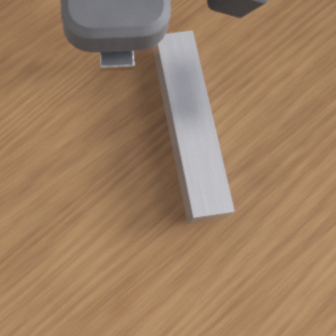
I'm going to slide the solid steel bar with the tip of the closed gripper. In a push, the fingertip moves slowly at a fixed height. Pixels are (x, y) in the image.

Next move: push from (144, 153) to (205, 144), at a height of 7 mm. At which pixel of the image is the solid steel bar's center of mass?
(190, 124)

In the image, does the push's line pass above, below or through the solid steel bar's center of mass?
Below it

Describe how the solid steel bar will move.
It slides, and turns counterclockwise by about 20° (seen from above).
